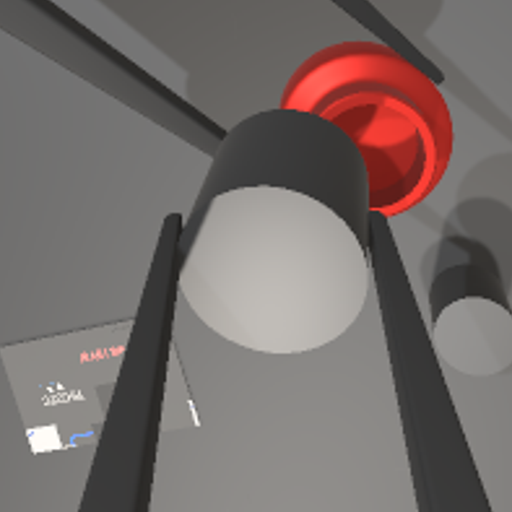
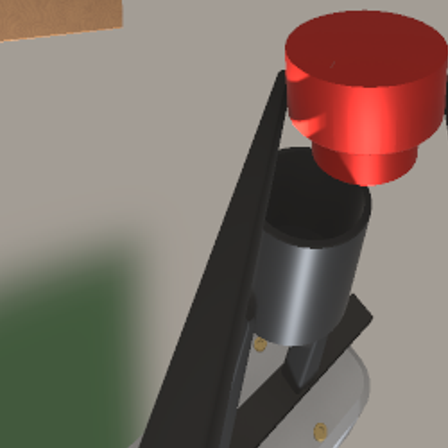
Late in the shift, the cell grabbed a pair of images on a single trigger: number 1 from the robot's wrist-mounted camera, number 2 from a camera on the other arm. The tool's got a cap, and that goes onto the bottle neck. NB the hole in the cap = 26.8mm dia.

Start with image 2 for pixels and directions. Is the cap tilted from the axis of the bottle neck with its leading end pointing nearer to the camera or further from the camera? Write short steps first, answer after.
Leading end at (308, 191)
30 mm back along its center line: (290, 282)
If it were straight, that would be at (311, 287)
The difference has a component of 3.6 px further from the camera
At about 3.6 px/mm, that's 3.6 / 3.6 = 1.0 mm
Its tail end leans asin(1.0 / 30) = 2° that way, so its leading end points nearer to the camera
Answer: Nearer
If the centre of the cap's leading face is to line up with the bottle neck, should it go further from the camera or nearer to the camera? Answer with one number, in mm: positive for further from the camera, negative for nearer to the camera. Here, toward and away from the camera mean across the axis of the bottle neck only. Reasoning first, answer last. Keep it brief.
Image 2: leading end at (308, 191), bottle neck at (364, 148)
Image 1: leading end at (289, 180), bottle neck at (370, 156)
Let g be the gap along the axis, d the offset away from image 2's camera, and s the offset to the right in image 2
s ≈ -13.6 mm
In image 2 it looks 9.8 mm out along the axis: 0.78 g - 0.62 d - 0.04 s = 9.8
In image 1 it looks -0.4 mm out along the axis: 0.32 g + 0.84 d - 0.45 s = -0.4
Solving: g = 4.4 mm, d = -9.4 mm
Answer: +9.4
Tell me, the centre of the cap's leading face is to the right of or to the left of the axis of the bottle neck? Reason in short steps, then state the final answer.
Leading end at (308, 191), bottle neck at (364, 148)
Gap along the axis ≈ 4.4 mm
Pushed straight on, it lands at (308, 175)
Its miss has a component of 56.4 px to the left
Scale that way ≈ 4.16 px/mm
Offset = 56.4 / 4.16 = 13.6 mm
Answer: Left
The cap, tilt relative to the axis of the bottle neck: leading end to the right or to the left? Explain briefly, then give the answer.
Leading end at (308, 191)
30 mm back along its center line: (290, 282)
If it were straight, that would be at (311, 287)
The difference has a component of 21.3 px to the left
At about 3.94 px/mm, that's 21.3 / 3.94 = 5.4 mm
Its tail end leans asin(5.4 / 30) = 10° that way, so its leading end points to the right
Answer: Right
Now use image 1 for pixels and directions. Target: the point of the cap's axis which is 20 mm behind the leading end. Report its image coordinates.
(277, 236)
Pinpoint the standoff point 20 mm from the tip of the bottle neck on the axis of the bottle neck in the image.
(382, 192)
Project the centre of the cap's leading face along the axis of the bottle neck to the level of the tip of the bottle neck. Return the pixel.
(289, 172)
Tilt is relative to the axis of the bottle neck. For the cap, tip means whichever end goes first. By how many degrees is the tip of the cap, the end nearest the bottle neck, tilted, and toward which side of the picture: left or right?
7° to the right
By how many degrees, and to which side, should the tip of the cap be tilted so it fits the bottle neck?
7° to the left
